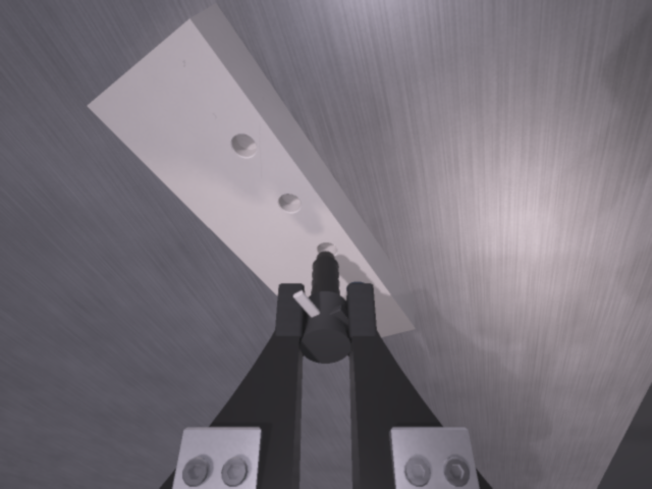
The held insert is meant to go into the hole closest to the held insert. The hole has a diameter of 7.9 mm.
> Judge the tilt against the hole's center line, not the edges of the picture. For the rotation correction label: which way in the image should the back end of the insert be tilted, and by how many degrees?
Left, 5°
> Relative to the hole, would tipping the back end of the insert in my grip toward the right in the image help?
No
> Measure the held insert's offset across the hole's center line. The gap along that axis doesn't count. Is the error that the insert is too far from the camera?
No
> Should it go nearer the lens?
No
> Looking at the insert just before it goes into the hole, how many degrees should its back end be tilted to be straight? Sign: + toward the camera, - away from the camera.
-9°
